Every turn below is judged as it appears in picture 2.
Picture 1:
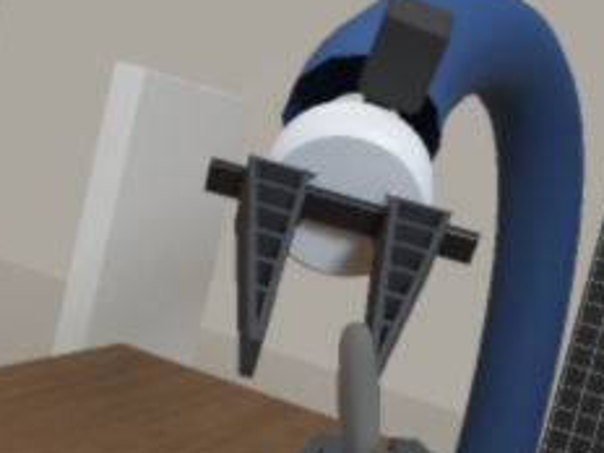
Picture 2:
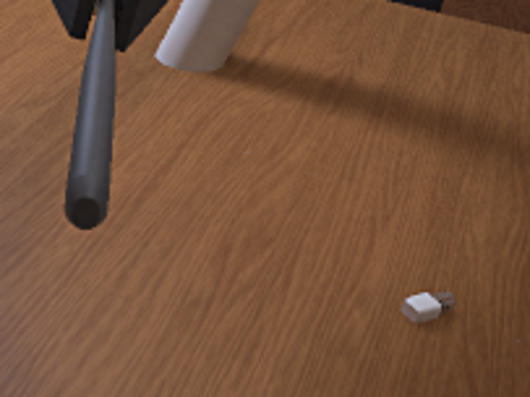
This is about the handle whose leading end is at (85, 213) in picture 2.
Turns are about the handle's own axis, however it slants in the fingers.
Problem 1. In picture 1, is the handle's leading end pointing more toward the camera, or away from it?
Away

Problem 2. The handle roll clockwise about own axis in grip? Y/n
No

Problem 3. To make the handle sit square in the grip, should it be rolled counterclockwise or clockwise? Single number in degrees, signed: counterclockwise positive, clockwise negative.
-10
